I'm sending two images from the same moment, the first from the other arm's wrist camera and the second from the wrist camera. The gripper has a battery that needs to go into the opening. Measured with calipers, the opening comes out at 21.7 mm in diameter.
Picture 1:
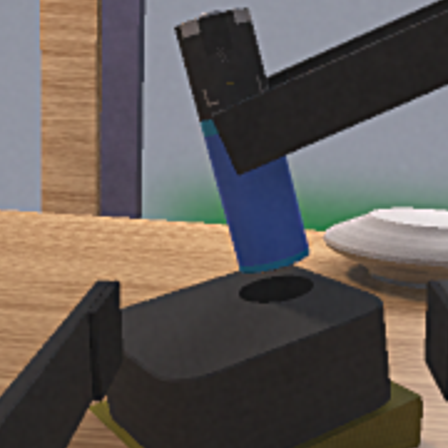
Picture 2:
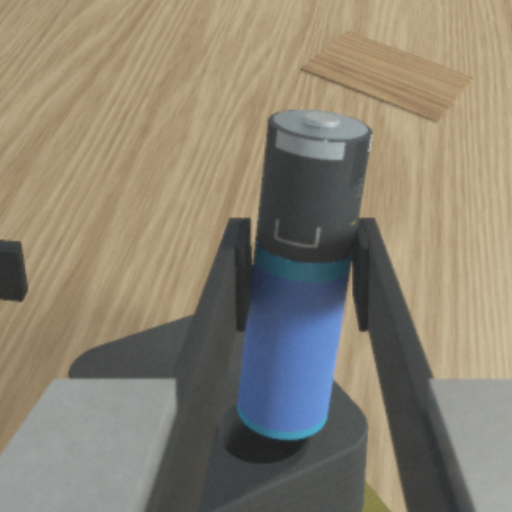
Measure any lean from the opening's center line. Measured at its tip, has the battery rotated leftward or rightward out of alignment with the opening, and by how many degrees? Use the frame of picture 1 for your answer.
Rightward, 7°
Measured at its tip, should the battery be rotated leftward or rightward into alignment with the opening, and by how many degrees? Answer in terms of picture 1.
Leftward, 7°
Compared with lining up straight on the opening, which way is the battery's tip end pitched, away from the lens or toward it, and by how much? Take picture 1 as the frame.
Toward the lens, 7°
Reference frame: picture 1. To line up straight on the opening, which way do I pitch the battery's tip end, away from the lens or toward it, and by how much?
Away from the lens, 7°
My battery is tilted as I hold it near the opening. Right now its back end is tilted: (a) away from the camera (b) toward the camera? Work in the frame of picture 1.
a
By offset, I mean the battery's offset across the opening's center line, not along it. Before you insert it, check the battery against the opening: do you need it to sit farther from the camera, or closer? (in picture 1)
Closer
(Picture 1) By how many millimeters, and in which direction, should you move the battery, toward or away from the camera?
4.4 mm toward the camera
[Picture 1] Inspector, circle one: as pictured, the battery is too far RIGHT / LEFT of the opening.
Right
